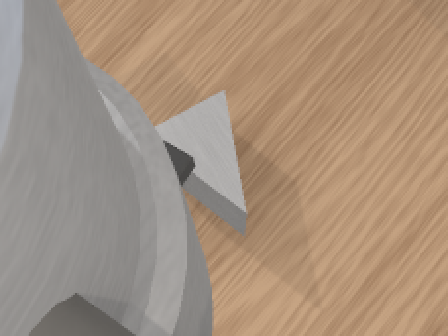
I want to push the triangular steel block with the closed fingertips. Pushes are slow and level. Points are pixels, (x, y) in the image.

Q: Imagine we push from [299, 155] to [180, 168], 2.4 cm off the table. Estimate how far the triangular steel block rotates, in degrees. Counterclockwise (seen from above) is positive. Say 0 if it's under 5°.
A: -42
